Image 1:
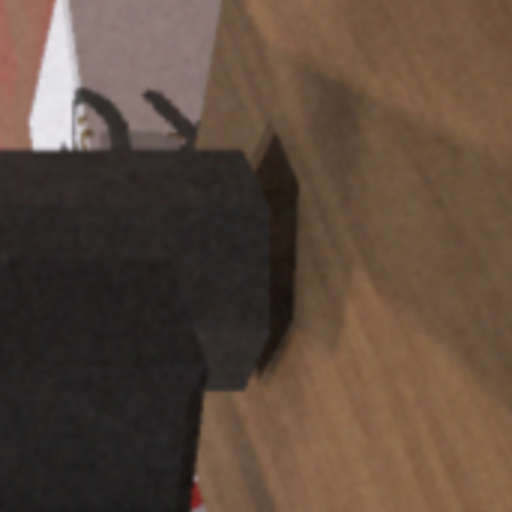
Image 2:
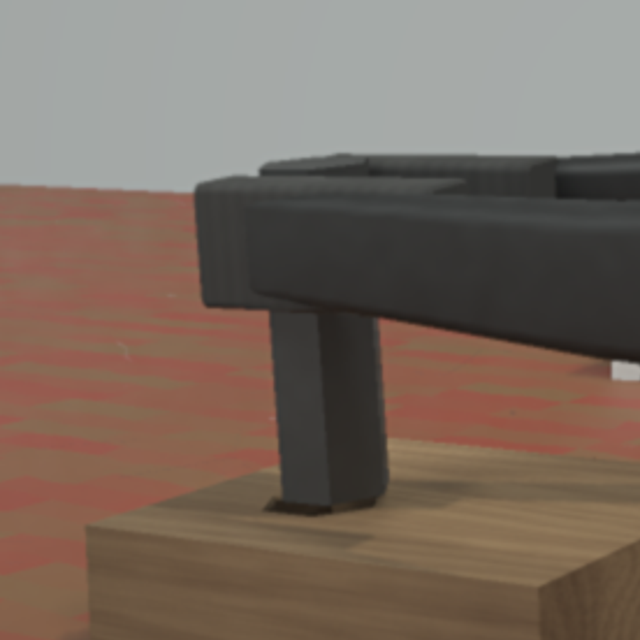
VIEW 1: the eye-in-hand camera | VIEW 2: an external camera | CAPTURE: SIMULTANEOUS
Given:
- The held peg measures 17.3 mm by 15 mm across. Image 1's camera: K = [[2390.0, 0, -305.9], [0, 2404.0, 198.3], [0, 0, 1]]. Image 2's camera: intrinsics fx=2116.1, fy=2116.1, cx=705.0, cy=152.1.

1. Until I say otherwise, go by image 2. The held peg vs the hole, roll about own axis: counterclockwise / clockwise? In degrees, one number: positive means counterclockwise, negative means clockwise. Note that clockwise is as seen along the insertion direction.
3
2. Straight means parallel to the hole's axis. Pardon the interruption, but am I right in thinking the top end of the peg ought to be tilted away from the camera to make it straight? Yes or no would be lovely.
Yes
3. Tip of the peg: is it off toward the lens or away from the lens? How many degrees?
Away from the lens, 2°
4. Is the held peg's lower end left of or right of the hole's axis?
right
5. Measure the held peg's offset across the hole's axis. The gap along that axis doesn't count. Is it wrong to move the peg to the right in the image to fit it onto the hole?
Yes
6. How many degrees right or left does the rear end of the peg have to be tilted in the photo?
2° right.
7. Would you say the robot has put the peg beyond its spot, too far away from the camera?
No
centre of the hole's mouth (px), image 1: [264, 248]
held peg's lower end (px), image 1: [243, 269]
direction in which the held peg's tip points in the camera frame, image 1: [1.00, 0.00, 0.00]
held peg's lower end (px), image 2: [336, 489]
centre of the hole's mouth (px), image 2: [322, 501]
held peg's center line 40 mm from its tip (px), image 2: [318, 223]
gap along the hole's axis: 2.1 mm
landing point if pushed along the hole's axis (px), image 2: [337, 503]
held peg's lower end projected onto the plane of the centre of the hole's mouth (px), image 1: [273, 270]
